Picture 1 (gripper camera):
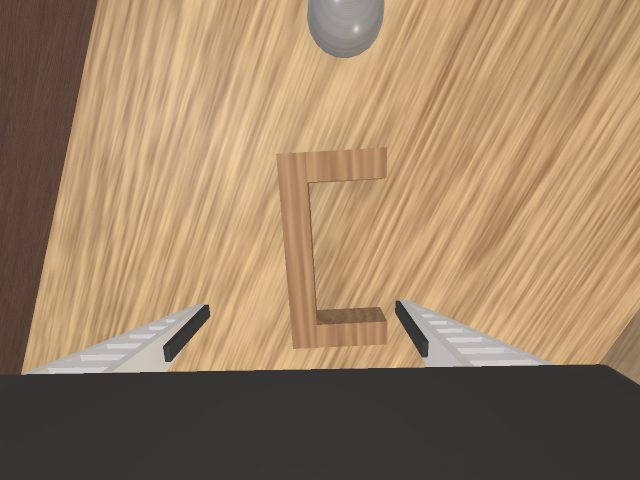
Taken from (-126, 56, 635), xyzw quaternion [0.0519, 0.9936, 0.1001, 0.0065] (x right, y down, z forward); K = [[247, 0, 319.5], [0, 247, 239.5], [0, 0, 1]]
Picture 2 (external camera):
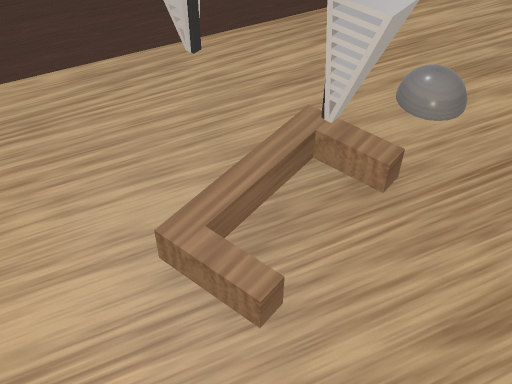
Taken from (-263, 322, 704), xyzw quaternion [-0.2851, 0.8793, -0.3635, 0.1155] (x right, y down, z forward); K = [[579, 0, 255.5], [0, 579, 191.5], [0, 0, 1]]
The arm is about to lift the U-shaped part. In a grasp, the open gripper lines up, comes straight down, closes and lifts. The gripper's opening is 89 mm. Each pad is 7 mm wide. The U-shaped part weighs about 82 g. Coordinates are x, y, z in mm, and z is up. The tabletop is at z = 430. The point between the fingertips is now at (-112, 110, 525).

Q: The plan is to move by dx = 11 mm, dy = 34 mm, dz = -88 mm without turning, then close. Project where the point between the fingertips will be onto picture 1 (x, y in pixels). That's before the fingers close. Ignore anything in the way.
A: (302, 298)

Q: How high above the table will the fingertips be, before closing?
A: 8 mm

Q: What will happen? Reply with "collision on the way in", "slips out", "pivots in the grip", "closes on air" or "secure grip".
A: secure grip

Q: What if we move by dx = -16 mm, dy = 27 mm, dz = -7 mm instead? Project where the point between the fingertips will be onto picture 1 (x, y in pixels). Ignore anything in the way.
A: (339, 345)

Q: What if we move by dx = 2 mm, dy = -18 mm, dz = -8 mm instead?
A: (295, 268)

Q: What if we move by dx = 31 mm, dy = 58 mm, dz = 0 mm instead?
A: (257, 415)

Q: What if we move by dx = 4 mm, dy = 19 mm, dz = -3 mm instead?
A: (300, 339)

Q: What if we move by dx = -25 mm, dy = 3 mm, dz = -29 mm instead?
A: (348, 285)

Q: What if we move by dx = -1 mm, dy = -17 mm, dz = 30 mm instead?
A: (293, 304)

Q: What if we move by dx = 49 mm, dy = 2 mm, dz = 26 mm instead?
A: (172, 357)

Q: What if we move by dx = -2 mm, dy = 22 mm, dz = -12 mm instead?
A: (312, 334)
